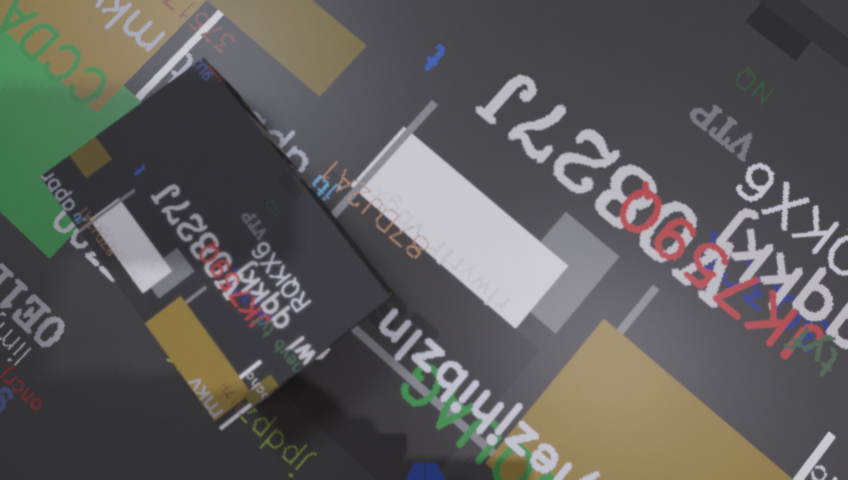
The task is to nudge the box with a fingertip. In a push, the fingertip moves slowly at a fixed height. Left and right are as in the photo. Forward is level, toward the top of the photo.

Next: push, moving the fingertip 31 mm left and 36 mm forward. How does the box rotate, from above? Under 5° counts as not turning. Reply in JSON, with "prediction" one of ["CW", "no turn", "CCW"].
{"prediction": "no turn"}
